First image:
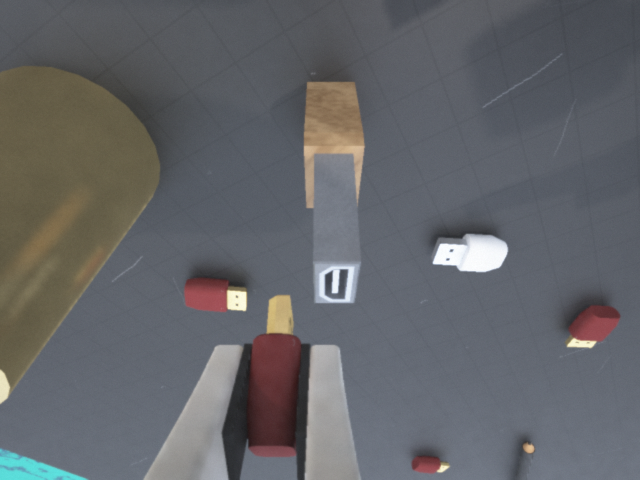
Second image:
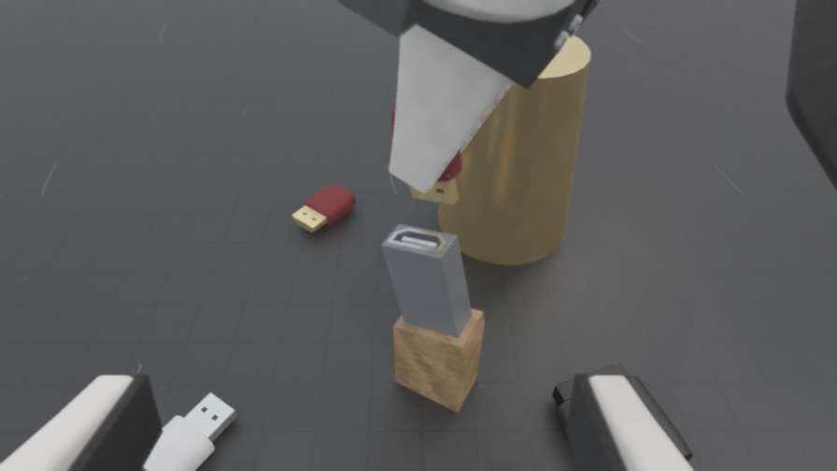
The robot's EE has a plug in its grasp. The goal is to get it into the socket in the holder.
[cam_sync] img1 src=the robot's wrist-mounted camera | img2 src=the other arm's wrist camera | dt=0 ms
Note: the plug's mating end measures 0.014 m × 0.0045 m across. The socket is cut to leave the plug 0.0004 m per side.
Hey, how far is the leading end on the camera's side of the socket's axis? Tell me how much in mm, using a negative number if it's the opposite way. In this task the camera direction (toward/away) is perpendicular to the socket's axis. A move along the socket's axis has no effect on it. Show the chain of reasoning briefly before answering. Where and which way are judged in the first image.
The first image: leading end at (281, 308), socket at (335, 285)
The second image: leading end at (436, 197), socket at (418, 239)
Let g be the gap along the axis, d the offset away from the first image's camera, and s the offset to the right in the first image
s ≈ -12.2 mm
In the first image it looks 5.0 mm out along the axis: 0.88 g + 0.47 d + 0.03 s = 5.0
In the second image it looks 8.1 mm across the axis (right is positive): -0.77 d - 0.63 s = 8.1
Solving: g = 6.4 mm, d = -0.5 mm
=> 0.5
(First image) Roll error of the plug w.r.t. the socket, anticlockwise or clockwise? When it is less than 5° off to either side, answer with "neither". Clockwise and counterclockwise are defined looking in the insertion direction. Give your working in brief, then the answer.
Across its leading end, its midline runs from (271, 308) to (291, 308)
Matched to the socket, that would run from (271, 308) to (291, 308)
So it's rolled about 0°
=> neither
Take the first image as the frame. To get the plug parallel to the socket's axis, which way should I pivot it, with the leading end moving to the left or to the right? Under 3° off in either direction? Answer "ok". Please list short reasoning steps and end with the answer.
Leading end at (281, 308)
20 mm back along its center line: (276, 403)
If it were straight, that would be at (276, 403)
The difference has a component of 0.2 px to the left
At about 5.15 px/mm, that's 0.2 / 5.15 = 0.0 mm
Its tail end leans asin(0.0 / 20) = 0° that way
=> ok
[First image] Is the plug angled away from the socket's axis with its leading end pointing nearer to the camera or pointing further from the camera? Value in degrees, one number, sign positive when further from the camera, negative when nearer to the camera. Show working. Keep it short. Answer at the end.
Leading end at (281, 308)
20 mm back along its center line: (276, 403)
If it were straight, that would be at (276, 403)
The difference has a component of 0.0 px nearer to the camera
At about 1.26 px/mm, that's 0.0 / 1.26 = 0.0 mm
Its tail end leans asin(0.0 / 20) = 0° that way
=> 0
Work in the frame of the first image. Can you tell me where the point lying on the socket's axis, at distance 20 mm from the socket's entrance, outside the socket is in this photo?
(338, 371)
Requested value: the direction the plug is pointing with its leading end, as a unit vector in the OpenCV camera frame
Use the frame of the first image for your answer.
[0.00, -0.82, 0.57]
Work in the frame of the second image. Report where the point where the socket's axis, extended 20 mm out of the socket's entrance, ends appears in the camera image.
(404, 180)
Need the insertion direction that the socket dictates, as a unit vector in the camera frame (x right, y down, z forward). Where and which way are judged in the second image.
[0.19, 0.78, 0.60]
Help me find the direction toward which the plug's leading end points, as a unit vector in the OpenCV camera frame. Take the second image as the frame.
[0.19, 0.78, 0.60]
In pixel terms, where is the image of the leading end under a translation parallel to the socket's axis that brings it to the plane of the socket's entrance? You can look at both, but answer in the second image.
(440, 214)
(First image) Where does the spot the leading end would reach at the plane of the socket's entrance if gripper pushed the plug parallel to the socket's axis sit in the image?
(283, 283)
